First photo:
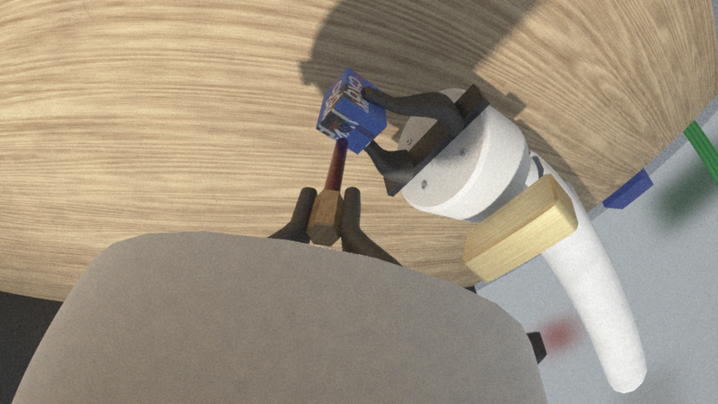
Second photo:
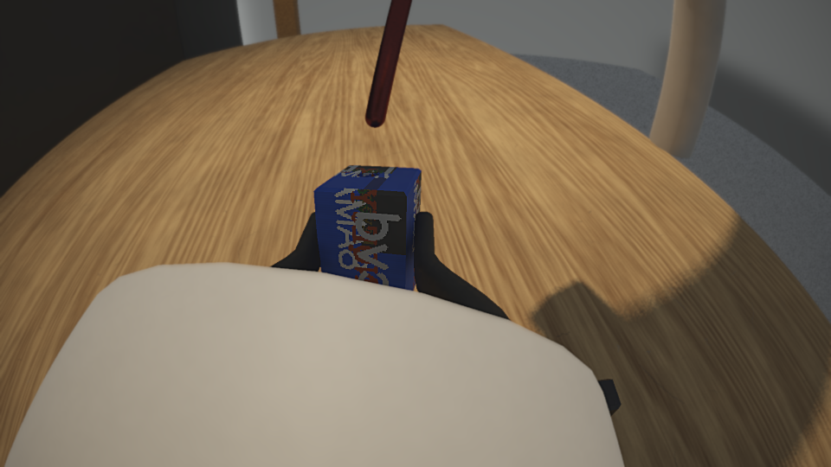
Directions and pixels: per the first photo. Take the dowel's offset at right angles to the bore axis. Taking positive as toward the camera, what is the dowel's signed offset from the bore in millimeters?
+1.8 mm
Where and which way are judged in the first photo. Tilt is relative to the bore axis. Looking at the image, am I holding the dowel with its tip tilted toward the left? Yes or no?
No
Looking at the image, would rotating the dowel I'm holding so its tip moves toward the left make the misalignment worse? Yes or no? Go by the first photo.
No
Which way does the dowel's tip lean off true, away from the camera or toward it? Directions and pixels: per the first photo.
Away
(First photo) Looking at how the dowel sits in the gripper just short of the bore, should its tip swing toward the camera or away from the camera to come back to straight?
Its tip should swing 12° toward the camera.
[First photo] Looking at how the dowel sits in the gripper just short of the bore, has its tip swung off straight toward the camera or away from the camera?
Its tip has swung 12° away from the camera.
